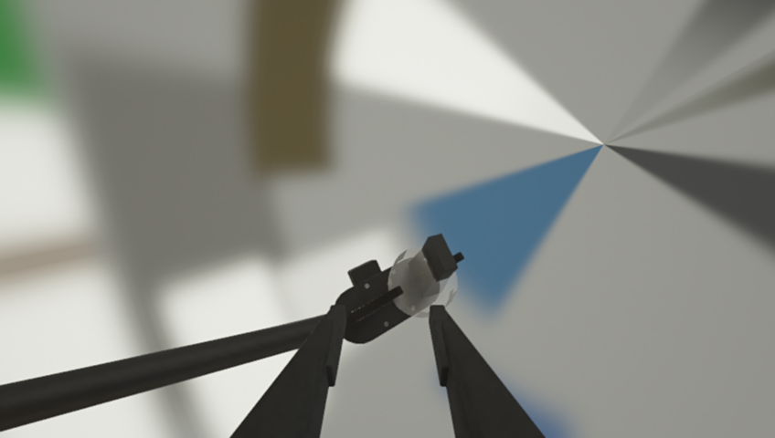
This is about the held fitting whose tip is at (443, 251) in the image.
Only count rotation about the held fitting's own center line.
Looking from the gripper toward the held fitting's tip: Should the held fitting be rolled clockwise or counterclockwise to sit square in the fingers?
Clockwise

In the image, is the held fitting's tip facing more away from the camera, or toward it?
Toward

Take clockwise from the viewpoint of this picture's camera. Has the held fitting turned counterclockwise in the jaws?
No
